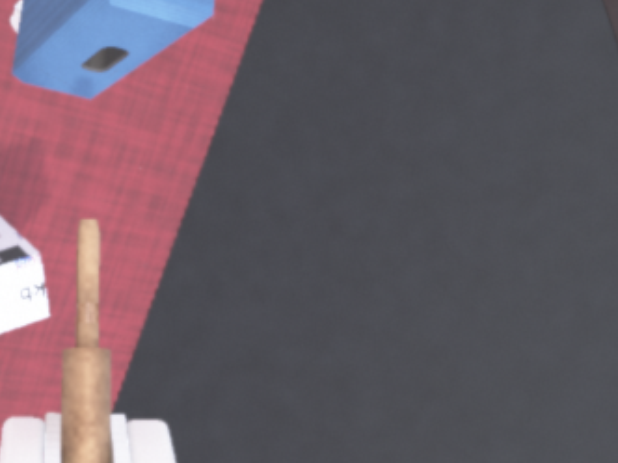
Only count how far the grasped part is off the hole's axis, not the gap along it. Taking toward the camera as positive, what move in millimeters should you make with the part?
-3.8 mm

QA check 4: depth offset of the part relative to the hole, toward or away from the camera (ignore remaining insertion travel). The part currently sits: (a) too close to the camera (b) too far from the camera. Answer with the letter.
a

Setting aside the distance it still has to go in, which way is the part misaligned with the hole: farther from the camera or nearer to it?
Nearer

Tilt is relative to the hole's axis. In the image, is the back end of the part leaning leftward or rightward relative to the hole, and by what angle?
Rightward, 6°

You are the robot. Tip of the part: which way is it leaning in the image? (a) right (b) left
b
